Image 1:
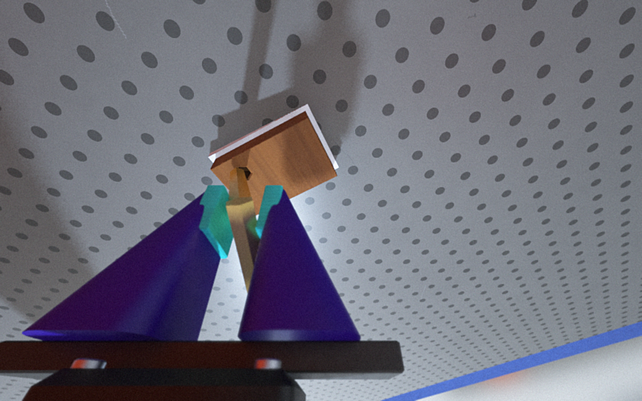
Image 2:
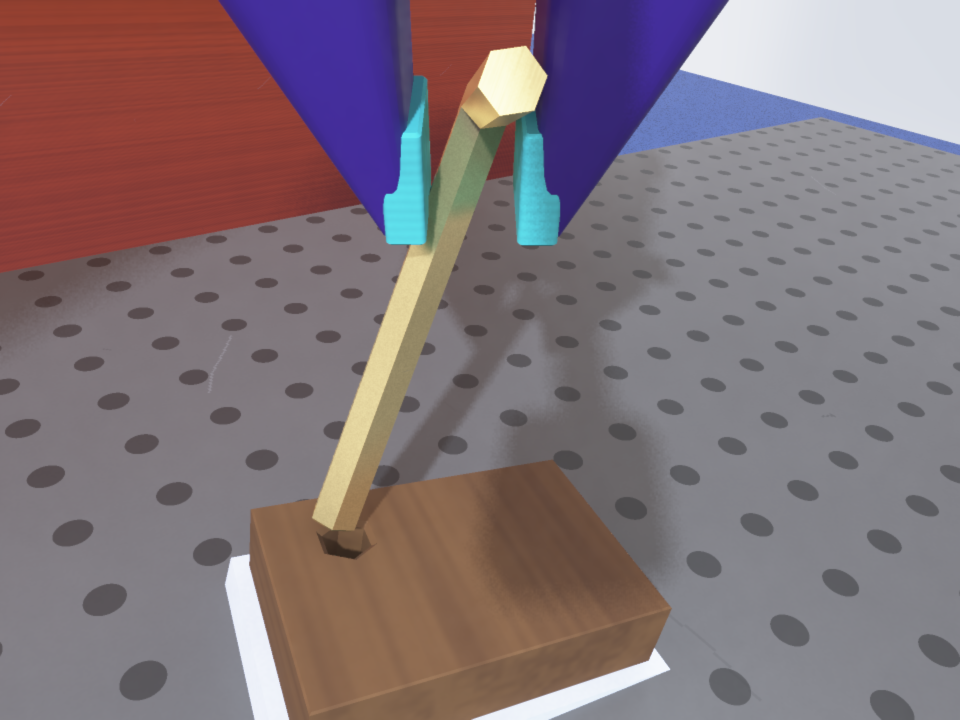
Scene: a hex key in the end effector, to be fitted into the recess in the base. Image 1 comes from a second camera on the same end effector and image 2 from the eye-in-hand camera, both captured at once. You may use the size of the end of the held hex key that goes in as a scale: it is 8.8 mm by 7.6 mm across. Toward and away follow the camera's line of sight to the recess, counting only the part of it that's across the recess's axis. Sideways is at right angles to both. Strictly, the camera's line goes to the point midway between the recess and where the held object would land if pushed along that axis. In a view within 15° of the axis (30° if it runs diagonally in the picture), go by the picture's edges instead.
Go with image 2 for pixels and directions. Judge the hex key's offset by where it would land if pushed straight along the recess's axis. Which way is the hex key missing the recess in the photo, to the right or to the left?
It's missing it to the left.

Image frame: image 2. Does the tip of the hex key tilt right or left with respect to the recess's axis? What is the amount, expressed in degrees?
13° left

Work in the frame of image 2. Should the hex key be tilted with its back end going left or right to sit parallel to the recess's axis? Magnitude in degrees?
13° left

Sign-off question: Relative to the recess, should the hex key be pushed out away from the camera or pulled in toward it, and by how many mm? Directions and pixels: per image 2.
In toward the camera, 1.2 mm

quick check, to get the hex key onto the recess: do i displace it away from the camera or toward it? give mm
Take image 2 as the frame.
toward the camera, 1.2 mm

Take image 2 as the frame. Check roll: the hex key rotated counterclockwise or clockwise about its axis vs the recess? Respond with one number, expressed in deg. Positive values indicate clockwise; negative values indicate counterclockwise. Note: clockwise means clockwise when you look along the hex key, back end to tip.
24

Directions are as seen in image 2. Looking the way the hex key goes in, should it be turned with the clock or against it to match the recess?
Against it

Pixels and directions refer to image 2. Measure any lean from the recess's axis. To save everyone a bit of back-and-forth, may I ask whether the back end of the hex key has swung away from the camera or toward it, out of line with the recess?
Away

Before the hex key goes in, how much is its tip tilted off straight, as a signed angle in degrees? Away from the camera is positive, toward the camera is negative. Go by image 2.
-17°
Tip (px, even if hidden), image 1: (237, 174)
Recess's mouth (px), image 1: (243, 173)
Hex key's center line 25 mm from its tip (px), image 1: (238, 182)
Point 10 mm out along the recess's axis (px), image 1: (241, 181)
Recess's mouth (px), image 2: (346, 537)
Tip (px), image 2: (333, 521)
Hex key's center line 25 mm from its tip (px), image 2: (380, 393)
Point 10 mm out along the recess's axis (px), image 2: (351, 494)
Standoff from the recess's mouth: 2.4 mm
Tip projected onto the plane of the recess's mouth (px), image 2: (332, 531)
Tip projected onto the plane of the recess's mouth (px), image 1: (238, 172)
